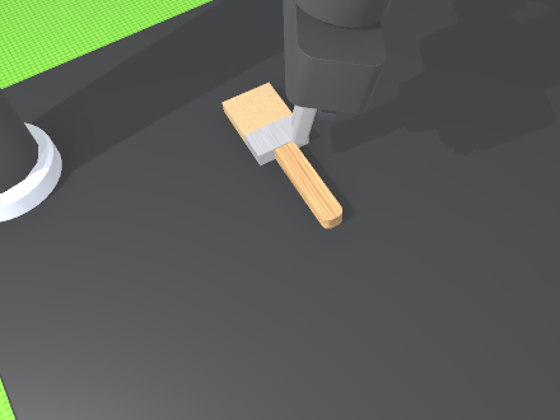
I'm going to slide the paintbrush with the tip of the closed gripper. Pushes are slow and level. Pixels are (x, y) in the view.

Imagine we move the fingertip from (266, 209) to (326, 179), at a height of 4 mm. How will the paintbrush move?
It slides, and turns counterclockwise by about 25° (seen from above).
